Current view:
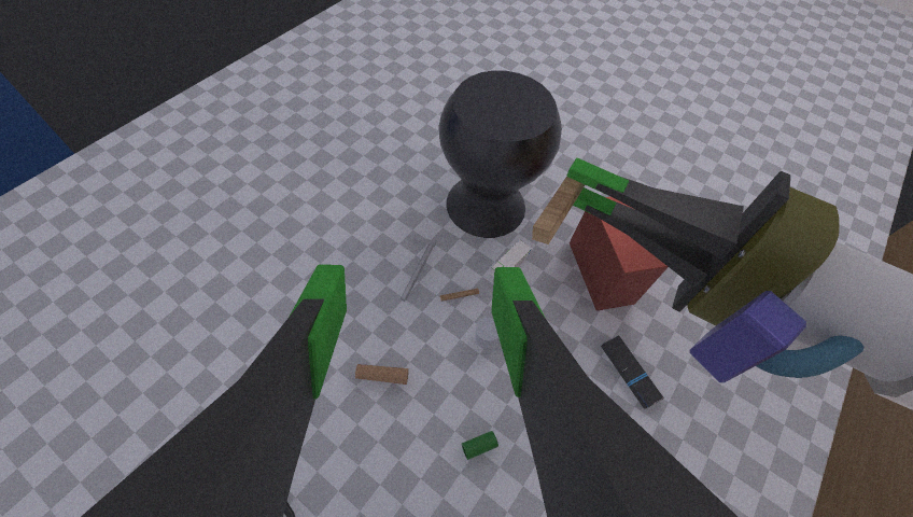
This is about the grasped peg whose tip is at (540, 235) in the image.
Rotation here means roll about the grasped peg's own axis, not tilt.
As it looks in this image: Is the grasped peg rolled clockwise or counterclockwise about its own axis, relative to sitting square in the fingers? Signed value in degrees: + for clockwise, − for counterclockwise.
-13
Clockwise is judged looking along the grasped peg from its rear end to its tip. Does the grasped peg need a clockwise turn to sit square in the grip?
No
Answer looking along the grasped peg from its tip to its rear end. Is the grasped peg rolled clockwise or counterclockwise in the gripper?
Counterclockwise
